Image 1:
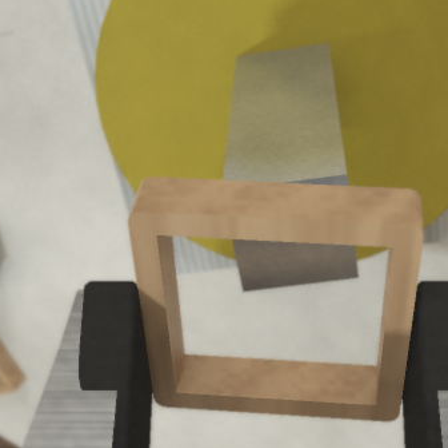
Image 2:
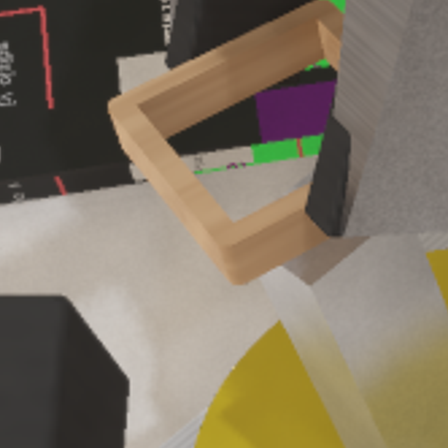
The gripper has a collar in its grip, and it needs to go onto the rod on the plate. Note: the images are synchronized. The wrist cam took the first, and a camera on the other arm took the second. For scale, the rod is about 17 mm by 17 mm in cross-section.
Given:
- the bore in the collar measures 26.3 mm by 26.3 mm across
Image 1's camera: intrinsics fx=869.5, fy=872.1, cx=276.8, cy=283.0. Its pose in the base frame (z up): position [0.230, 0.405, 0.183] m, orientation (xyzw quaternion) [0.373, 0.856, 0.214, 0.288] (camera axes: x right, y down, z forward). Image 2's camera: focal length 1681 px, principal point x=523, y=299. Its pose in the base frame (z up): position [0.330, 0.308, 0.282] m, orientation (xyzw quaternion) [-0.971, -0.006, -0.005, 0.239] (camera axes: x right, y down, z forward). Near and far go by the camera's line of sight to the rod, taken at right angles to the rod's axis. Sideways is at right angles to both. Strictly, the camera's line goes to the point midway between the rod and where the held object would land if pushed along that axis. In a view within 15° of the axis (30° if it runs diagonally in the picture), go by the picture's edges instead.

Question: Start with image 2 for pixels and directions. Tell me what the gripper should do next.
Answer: Swing the collar's tail end 7.3 degrees to the left and 3.5 degrees away from the viewer, pivoting on its leading end. Turn it 8.5 degrees anticlockwise, as seen from its tail end. Then push it straight on.
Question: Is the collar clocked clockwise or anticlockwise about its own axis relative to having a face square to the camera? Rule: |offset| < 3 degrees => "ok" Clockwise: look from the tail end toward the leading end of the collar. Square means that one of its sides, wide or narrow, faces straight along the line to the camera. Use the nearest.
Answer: Anticlockwise
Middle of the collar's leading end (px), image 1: x=279, y=287
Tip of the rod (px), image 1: x=292, y=235
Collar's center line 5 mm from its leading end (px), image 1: x=276, y=314
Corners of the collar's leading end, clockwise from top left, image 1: x=139, y=174, x=422, y=187, x=397, y=382, x=164, y=368
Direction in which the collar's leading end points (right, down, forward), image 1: [0.09, -0.66, 0.75]
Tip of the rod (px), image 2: x=320, y=219
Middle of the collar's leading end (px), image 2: x=288, y=155
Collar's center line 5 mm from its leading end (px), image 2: x=280, y=126
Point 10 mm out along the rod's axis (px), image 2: x=296, y=166
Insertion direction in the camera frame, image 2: [0.22, 0.65, 0.72]
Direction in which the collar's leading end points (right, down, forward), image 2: [0.08, 0.66, 0.75]
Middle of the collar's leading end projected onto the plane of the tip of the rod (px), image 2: x=321, y=229
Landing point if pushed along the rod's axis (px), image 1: x=279, y=230
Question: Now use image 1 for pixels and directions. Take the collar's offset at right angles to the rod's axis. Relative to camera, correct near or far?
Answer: Far
